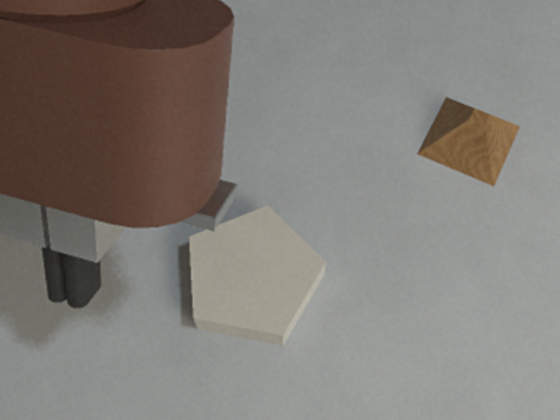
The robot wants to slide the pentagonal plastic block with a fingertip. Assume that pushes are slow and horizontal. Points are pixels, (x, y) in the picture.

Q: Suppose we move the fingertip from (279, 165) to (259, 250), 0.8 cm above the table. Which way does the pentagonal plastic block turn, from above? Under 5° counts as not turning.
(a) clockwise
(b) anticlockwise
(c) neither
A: c

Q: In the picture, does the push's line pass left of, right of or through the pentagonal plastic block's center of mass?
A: Through it

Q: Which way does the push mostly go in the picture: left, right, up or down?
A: down
